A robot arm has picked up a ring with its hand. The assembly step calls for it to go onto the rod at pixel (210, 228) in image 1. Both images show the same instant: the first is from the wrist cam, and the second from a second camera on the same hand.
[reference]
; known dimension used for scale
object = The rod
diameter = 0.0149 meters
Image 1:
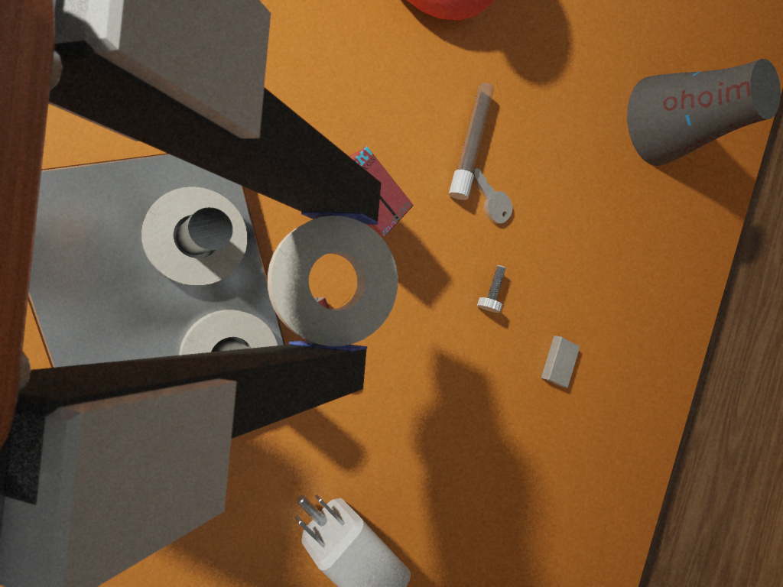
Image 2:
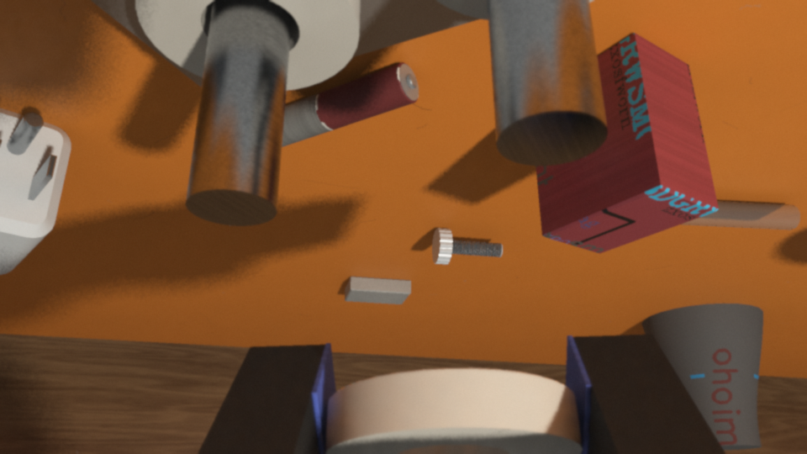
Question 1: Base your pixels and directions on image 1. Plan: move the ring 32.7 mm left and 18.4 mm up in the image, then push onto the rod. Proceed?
Not yet. Swing the ring's tail end 7 deg right, pivoting on its leading end. Then make that move, and guide it straight on.
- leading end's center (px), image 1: [330, 281]
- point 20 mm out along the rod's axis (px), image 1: [220, 223]
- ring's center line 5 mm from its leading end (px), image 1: [334, 281]
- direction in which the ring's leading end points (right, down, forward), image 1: [-0.37, -0.01, 0.93]
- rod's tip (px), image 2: [551, 140]
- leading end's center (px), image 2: [450, 404]
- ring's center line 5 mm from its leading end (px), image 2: [451, 434]
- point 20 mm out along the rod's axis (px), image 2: [565, 280]
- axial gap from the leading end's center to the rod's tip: 30.2 mm
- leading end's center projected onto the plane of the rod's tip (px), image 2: [445, 237]
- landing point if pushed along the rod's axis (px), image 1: [301, 280]
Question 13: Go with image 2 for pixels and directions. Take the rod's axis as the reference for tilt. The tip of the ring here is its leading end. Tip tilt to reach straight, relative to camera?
7° toward the camera.
